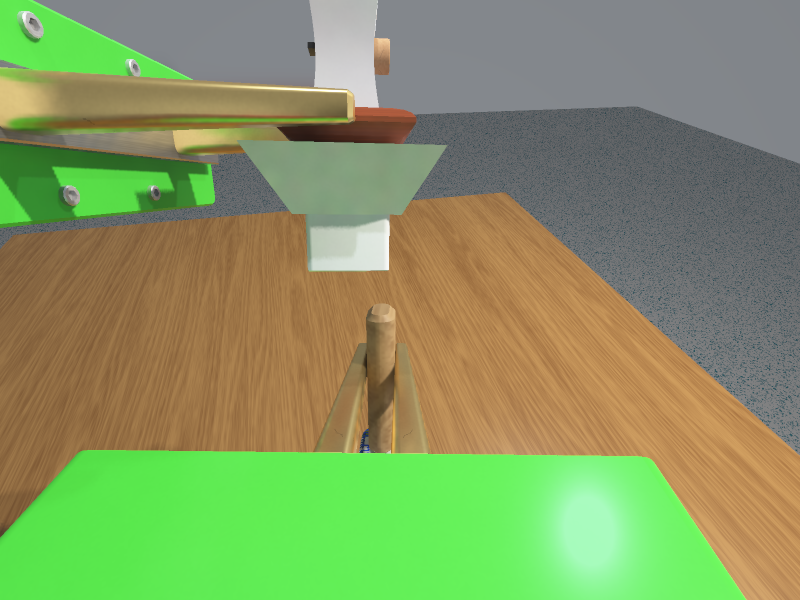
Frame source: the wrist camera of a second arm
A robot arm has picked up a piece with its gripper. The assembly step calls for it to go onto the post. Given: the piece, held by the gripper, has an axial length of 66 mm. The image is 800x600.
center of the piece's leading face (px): [350, 264]
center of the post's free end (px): [381, 309]
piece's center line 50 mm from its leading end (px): [346, 80]
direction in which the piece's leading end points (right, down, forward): [-0.01, 0.98, 0.21]
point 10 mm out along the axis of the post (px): [380, 282]
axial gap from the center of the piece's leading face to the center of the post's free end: 21.0 mm
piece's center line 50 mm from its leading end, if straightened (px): [344, 77]
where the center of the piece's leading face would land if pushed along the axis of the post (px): [352, 330]
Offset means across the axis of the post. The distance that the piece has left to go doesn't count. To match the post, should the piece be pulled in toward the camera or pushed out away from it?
Pushed out
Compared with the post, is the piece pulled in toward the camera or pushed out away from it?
Pulled in
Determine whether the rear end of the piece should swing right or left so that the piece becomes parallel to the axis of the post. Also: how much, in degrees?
0°
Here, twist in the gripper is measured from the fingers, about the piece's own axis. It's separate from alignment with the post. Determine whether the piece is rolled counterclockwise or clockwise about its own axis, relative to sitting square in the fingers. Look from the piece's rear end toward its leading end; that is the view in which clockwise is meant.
counterclockwise
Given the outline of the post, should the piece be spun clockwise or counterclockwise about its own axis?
clockwise
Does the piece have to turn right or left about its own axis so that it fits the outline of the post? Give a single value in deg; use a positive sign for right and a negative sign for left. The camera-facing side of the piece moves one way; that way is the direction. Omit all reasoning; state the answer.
-7
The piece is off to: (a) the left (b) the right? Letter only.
a
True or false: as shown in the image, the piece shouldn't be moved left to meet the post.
True
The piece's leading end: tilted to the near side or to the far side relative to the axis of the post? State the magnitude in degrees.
near side, 3°
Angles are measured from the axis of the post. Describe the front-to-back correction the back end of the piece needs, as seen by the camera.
Leaning toward the camera
